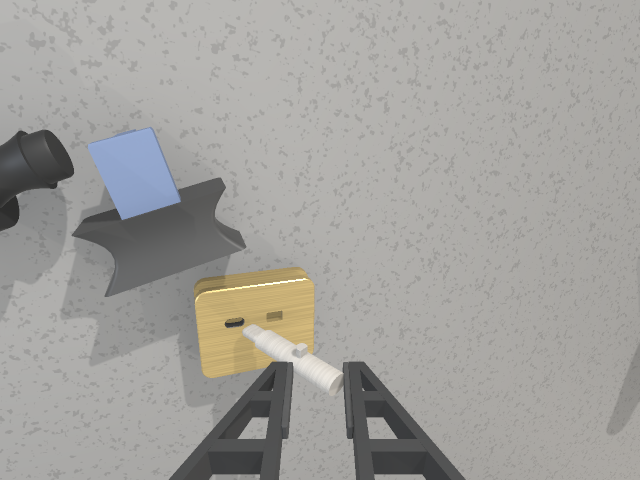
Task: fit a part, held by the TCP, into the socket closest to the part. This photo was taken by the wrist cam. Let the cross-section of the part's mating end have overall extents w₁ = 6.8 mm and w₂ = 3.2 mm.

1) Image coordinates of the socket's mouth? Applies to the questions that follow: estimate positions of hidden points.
[234, 322]
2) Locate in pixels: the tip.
[248, 329]
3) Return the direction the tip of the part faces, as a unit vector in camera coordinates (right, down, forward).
[-0.75, -0.26, 0.60]
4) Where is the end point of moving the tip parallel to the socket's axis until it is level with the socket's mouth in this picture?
[247, 325]
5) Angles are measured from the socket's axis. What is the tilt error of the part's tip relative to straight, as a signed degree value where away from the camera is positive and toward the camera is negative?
-7°
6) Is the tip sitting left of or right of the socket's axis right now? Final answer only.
Right
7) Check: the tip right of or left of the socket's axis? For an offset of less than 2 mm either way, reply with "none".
Right
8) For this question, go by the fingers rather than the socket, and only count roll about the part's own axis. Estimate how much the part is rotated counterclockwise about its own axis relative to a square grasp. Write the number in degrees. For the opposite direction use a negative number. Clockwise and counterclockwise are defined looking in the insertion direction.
-2
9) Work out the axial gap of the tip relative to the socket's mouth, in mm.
3 mm
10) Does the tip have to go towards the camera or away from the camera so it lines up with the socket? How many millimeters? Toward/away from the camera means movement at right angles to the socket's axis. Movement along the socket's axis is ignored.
Towards, 3 mm
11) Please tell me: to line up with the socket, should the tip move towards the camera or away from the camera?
Towards
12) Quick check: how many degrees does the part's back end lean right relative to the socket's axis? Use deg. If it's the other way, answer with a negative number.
29
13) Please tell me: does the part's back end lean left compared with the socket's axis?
No
